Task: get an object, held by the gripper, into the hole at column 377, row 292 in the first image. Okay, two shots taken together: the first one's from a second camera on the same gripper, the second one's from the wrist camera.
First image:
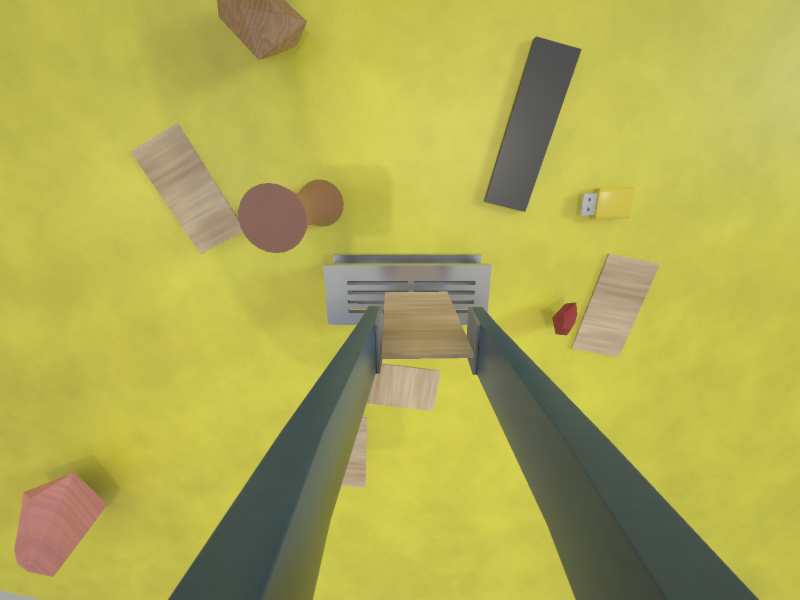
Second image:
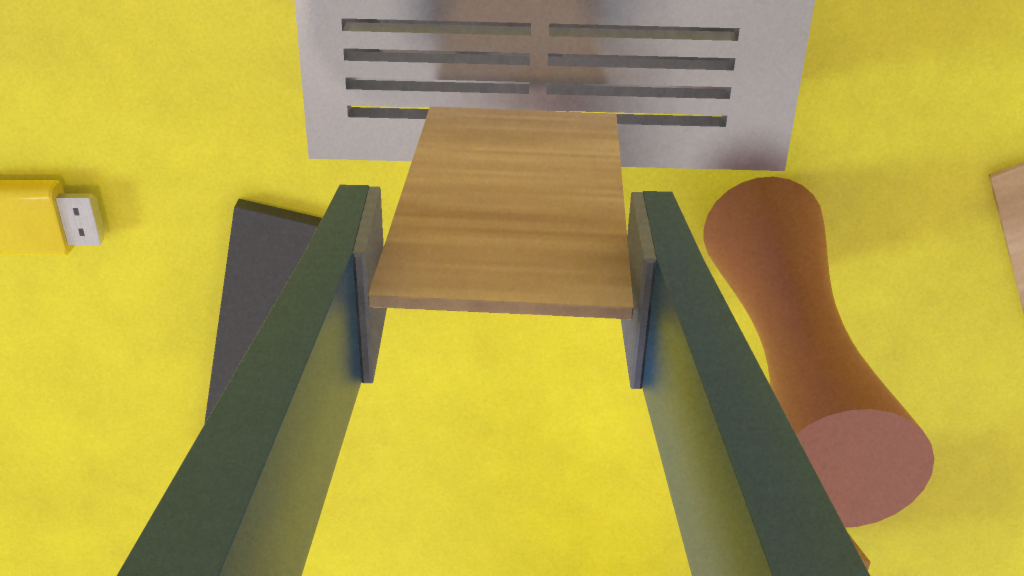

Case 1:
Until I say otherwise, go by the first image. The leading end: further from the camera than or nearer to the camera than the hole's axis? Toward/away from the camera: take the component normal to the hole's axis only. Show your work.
The first image: leading end at [416, 293], hole at [377, 292]
The second image: leading end at [522, 114], hole at [638, 90]
Let g be the gap along the axis, d the offset away from the first image's camera, and s the offset to the right in the first image
s ≈ 23.9 mm
In the first image it looks -4.9 mm out along the axis: 0.32 g + 0.93 d - 0.16 s = -4.9
In the second image it looks -1.0 mm out along the axis: 0.38 g - 0.86 d - 0.33 s = -1.0
Solving: g = 8.7 mm, d = -4.2 mm
So: Nearer
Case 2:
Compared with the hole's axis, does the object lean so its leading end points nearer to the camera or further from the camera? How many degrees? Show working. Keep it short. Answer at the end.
If it were straight, the object would be seen about 18° from end-on
It's seen about 20° from end-on
Its back end leans 20 - 18 = 2° further from the camera, so its leading end points nearer to the camera
So: 2 degrees nearer
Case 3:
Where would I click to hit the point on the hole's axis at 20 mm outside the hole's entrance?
[375, 303]
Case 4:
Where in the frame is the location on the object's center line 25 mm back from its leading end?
[419, 309]
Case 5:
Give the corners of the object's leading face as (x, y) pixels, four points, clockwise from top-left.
[384, 292], [447, 291], [447, 294], [385, 295]
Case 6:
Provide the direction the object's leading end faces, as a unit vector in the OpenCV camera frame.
[-0.02, -0.36, 0.93]
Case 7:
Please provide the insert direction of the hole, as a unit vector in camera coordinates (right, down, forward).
[0.02, -0.33, 0.94]
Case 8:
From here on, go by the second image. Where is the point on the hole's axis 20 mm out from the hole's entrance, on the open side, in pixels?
[647, 129]
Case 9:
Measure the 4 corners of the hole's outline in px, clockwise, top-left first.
[546, 82], [731, 87], [729, 99], [546, 94]
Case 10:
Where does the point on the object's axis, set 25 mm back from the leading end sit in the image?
[516, 163]
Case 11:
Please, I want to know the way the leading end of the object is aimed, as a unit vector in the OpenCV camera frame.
[0.06, -0.51, 0.86]
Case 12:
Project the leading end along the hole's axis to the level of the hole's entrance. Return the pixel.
[523, 98]
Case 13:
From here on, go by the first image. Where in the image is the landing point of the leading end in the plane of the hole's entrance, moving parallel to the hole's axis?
[415, 289]
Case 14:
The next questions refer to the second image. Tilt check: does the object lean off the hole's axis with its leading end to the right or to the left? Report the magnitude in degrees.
2 degrees right
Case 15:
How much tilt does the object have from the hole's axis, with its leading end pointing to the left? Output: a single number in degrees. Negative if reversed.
-2
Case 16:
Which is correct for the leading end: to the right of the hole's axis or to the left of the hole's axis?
Left
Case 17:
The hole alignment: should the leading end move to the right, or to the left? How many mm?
24.3 mm right
